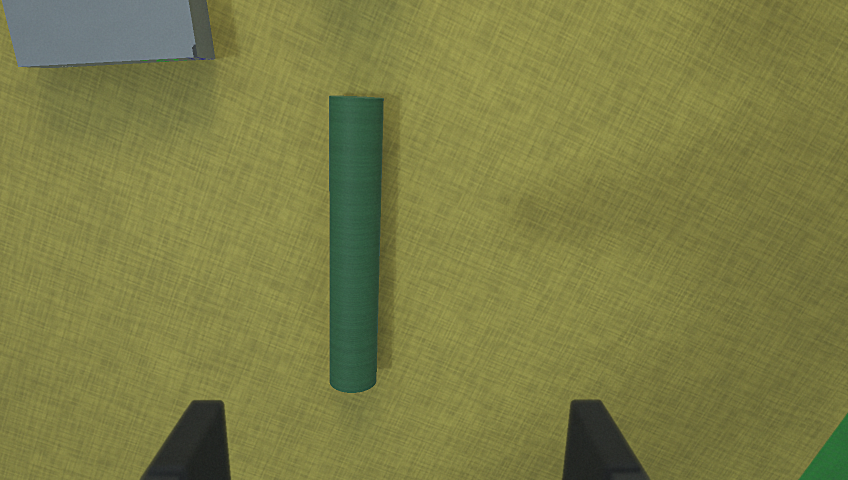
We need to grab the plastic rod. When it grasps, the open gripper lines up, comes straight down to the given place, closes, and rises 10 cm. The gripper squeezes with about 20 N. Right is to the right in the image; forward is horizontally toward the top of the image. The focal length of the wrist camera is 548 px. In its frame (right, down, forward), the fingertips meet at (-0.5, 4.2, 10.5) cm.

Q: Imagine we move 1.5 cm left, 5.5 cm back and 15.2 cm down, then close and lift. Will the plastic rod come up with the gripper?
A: Yes.

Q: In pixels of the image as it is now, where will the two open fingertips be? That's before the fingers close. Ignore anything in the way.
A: (304, 347) and (436, 347)
